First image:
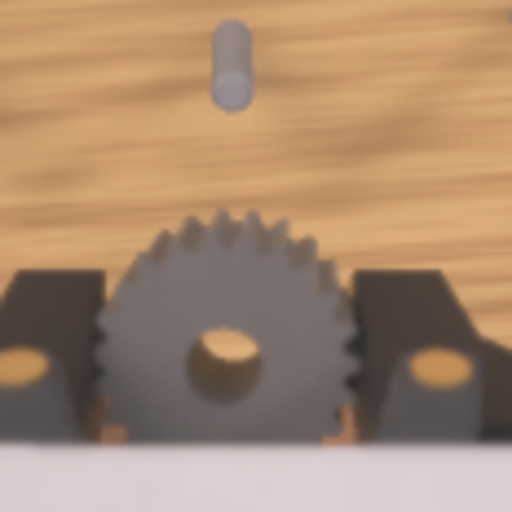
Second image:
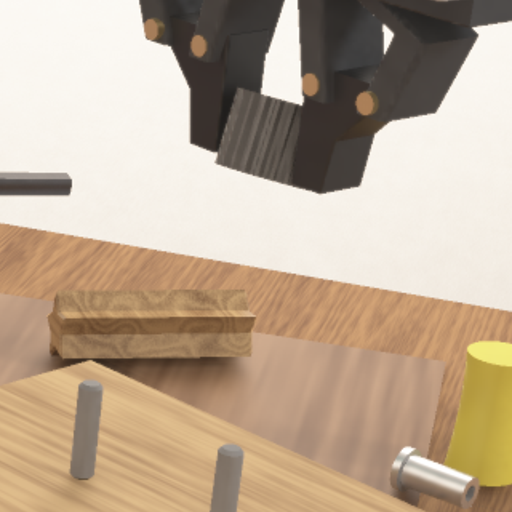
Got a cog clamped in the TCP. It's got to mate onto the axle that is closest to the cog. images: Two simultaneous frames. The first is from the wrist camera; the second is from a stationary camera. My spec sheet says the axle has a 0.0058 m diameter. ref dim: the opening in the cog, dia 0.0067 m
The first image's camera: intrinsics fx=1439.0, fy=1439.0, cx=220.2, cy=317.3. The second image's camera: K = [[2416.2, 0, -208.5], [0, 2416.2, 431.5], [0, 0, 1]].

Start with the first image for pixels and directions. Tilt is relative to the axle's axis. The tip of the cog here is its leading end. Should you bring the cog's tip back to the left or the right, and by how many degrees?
The left, 3.1°
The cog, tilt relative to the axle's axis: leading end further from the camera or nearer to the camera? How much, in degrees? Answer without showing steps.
further, 17.5°
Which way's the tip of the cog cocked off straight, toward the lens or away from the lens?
Away
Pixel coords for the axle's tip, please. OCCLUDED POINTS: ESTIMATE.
(232, 94)
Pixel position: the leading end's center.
(233, 326)
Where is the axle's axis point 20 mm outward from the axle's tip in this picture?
(232, 153)
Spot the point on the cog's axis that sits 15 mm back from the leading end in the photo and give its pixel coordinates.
(224, 363)
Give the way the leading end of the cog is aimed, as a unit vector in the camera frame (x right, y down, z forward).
[0.06, -0.21, 0.98]
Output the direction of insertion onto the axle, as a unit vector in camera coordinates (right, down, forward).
[0.01, -0.49, 0.87]
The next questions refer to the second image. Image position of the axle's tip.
(231, 447)
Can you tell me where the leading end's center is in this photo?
(267, 178)
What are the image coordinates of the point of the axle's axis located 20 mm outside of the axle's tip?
(242, 364)
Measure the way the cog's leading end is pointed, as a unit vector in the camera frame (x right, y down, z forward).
[-0.26, 0.95, 0.18]
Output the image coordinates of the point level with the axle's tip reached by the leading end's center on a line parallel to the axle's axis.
(231, 447)
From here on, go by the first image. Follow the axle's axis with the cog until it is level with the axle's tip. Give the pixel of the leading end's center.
(232, 94)
